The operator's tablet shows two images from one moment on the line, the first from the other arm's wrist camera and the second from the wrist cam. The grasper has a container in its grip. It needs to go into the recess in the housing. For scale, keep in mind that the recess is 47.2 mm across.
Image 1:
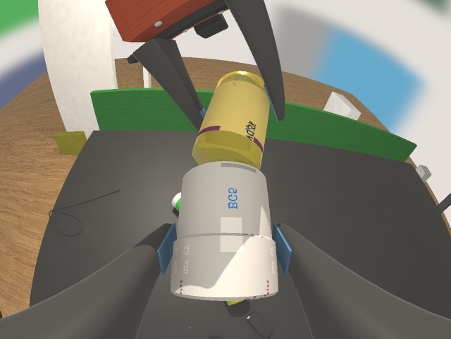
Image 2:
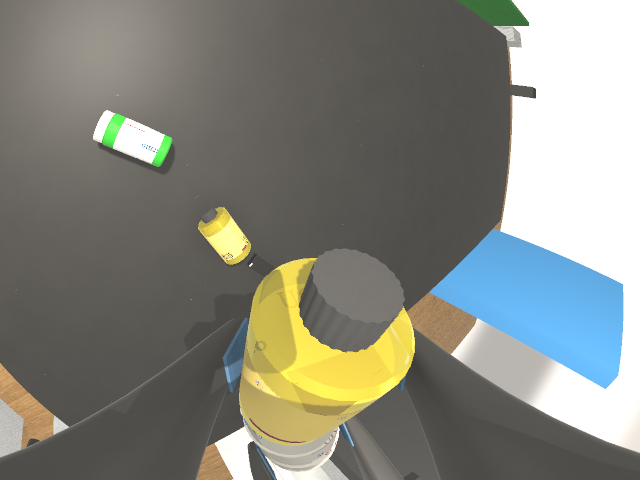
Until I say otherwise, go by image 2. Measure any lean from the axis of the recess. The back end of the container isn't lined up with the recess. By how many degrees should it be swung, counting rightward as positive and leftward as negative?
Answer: -15°
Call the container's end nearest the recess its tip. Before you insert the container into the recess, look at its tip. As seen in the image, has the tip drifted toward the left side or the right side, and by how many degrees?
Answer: The left side, 15 degrees
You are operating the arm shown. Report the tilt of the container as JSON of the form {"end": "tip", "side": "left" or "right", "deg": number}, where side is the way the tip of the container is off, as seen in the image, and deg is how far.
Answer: {"end": "tip", "side": "left", "deg": 15}
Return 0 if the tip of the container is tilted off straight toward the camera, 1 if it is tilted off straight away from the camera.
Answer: 1
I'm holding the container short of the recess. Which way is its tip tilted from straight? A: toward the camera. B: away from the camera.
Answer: B
